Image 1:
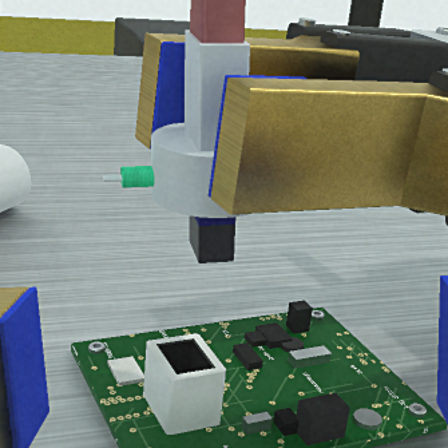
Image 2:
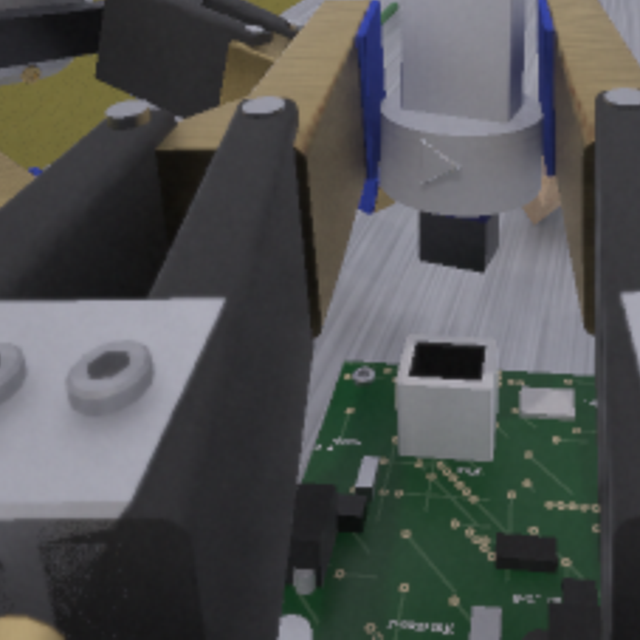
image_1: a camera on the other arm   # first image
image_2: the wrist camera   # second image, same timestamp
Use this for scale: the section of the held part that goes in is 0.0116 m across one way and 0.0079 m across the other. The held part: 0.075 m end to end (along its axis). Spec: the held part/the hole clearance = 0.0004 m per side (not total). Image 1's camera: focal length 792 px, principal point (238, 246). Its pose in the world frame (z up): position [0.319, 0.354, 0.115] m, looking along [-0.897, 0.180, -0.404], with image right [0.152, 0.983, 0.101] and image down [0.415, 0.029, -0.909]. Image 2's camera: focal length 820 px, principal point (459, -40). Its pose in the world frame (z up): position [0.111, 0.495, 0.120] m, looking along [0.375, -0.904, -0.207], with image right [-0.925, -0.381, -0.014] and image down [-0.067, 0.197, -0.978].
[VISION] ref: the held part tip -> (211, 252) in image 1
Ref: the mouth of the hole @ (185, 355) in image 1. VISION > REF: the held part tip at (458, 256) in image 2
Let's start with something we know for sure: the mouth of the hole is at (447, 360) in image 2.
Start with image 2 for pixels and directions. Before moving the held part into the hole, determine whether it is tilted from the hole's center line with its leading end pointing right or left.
left

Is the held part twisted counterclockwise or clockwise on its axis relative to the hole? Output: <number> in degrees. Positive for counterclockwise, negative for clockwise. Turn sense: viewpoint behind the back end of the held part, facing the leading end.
-12

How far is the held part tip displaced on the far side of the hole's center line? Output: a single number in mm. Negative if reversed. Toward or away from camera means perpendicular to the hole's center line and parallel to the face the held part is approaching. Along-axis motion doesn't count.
-5.6

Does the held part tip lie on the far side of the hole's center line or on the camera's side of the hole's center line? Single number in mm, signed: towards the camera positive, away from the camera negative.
5.6

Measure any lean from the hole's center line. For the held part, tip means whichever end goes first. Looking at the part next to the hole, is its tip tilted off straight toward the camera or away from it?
Its tip is tilted off toward the camera.

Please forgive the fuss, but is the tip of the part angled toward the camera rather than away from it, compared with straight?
Yes

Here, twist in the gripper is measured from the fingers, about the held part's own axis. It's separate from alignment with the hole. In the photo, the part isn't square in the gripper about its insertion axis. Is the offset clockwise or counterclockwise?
Clockwise

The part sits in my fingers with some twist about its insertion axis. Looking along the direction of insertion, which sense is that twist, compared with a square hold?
Clockwise
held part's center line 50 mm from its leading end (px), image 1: (216, 21)
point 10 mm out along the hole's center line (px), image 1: (188, 317)
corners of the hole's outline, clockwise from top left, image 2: (417, 342), (483, 346), (480, 379), (410, 375)
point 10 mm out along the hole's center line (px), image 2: (447, 311)
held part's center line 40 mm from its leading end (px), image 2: (463, 25)
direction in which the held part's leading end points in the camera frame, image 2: [-0.02, 0.99, 0.15]
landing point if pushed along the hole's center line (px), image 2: (460, 382)
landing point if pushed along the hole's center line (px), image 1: (202, 346)

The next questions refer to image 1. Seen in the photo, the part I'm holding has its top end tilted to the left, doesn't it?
Yes

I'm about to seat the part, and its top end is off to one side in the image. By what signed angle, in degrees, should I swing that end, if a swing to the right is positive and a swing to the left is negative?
4°
